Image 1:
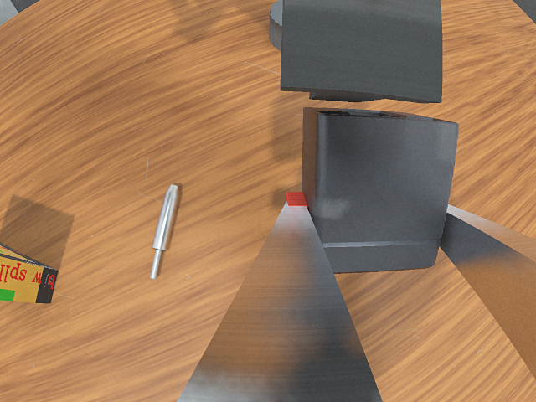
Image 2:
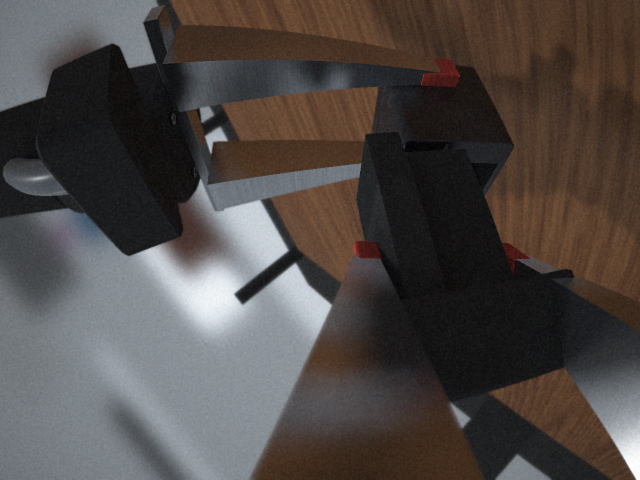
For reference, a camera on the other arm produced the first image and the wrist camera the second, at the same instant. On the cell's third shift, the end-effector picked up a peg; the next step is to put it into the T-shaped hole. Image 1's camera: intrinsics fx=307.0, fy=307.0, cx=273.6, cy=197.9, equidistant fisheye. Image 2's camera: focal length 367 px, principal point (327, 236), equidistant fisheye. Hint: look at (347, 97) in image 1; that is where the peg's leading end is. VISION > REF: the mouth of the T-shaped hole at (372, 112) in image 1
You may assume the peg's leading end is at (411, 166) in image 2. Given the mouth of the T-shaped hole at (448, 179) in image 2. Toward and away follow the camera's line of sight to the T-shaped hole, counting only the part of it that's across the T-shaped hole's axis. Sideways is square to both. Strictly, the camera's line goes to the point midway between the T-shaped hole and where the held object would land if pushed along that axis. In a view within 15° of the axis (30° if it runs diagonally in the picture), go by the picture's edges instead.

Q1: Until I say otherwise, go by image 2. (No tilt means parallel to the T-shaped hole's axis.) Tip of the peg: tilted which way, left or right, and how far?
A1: 3° to the left
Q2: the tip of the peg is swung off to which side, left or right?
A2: left
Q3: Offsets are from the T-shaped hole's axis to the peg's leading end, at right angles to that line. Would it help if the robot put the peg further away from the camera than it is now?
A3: Yes
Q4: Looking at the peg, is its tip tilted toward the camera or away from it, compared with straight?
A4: toward
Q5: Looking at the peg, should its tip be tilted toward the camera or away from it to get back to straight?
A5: away
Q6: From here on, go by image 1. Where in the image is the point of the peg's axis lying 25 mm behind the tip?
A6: (348, 11)
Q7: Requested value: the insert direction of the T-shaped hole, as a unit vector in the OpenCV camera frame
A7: [0.00, 0.94, 0.33]
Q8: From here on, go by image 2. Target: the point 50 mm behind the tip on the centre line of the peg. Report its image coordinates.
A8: (450, 302)
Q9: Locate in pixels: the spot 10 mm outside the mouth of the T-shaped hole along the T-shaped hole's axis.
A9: (454, 199)
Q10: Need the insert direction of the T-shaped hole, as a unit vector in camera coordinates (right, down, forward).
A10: [-0.07, -0.88, 0.48]
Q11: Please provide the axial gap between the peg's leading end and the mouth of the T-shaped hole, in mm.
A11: 4.6 mm
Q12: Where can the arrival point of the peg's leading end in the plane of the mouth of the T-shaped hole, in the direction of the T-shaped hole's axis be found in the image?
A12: (408, 156)
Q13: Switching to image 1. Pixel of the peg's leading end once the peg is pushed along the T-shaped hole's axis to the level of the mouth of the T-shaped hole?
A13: (346, 114)
